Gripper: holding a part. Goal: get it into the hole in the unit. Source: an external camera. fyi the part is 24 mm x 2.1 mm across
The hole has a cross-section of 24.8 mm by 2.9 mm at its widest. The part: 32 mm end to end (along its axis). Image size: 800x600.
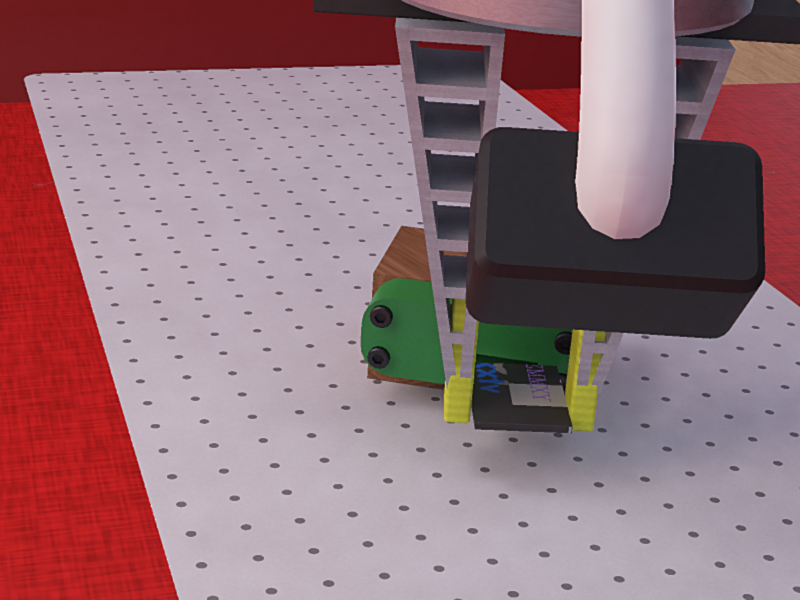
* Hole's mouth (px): (491, 361)
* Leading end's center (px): (511, 367)
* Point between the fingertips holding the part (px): (517, 413)
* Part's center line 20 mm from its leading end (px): (518, 404)
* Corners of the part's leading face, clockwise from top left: (466, 361), (556, 365), (556, 372), (466, 368)
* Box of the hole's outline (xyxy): [445, 350, 537, 373]
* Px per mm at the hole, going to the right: 3.7
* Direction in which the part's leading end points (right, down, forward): [-0.02, -0.43, 0.90]
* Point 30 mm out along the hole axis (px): (473, 412)
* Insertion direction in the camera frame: [0.20, -0.39, 0.90]
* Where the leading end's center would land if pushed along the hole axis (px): (513, 361)
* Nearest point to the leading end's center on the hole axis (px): (489, 367)

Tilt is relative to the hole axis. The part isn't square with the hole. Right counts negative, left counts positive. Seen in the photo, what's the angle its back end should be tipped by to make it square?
13°

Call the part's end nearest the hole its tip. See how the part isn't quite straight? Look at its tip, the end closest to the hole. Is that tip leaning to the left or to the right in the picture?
Left

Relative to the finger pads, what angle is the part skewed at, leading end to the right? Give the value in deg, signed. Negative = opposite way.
-3

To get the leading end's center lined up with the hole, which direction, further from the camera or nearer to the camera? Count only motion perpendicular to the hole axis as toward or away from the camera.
Further

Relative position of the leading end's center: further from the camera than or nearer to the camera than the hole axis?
Nearer
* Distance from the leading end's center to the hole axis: 6 mm
